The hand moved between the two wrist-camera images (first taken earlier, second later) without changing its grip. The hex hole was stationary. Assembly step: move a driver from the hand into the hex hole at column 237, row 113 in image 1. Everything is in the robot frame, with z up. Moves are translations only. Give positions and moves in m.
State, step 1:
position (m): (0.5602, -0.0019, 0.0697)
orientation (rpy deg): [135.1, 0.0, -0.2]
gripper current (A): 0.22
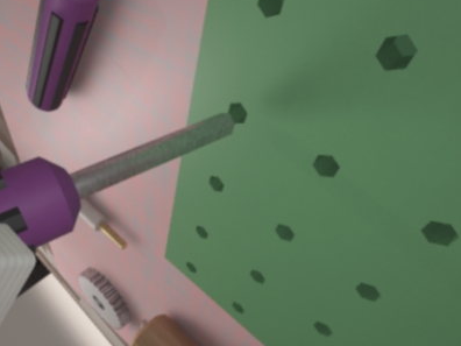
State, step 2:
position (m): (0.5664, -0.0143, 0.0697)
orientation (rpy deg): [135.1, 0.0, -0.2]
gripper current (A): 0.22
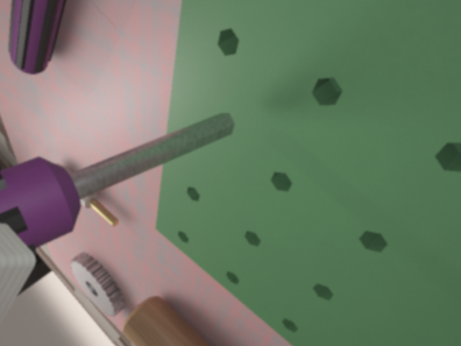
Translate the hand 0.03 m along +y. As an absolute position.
(0.5664, 0.0157, 0.0697)
